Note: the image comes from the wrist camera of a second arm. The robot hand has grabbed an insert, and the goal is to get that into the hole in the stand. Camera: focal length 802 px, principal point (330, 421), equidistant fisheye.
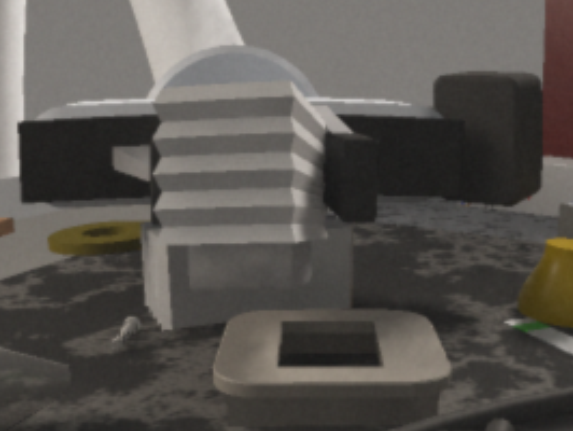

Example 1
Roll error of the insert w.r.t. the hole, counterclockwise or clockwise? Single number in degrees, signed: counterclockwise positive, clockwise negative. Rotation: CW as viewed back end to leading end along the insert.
-7
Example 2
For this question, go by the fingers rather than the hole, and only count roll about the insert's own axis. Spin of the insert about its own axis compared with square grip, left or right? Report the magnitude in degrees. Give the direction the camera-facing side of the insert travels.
Left, 16°
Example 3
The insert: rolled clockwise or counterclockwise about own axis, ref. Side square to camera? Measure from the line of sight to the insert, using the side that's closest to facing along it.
Clockwise
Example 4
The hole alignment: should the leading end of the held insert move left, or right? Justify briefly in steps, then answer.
Leading end at (254, 287), hole at (328, 341)
Gap along the axis ≈ 13.0 mm
Pushed straight in, it lands at (256, 343)
Its miss has a component of 72.2 px left
Scale that way ≈ 4.49 px/mm
Offset = 72.2 / 4.49 = 16.1 mm
Answer: Right
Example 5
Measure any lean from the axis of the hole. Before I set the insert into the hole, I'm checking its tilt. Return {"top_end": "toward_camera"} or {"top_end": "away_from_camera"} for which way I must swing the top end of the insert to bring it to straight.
{"top_end": "toward_camera"}
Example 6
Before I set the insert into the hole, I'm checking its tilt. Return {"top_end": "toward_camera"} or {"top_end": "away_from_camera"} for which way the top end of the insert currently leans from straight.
{"top_end": "away_from_camera"}
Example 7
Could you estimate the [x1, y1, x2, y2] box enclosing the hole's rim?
[275, 320, 384, 367]
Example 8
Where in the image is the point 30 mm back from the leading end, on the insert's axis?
(253, 149)
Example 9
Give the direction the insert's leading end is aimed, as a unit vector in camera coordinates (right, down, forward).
[0.01, 0.97, 0.24]
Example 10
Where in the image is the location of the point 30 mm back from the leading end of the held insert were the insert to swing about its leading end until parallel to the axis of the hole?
(252, 149)
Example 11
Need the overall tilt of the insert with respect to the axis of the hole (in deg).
10°
